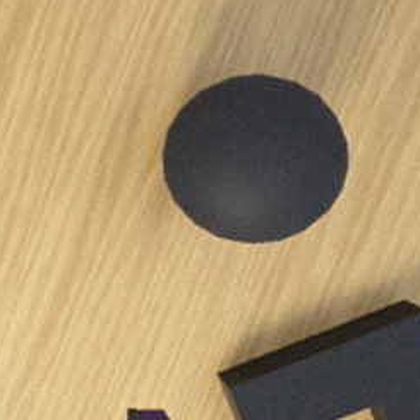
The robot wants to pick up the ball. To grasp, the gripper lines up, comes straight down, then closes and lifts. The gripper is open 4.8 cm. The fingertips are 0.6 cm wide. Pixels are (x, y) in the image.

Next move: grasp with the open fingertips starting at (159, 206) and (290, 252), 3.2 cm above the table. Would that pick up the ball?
No
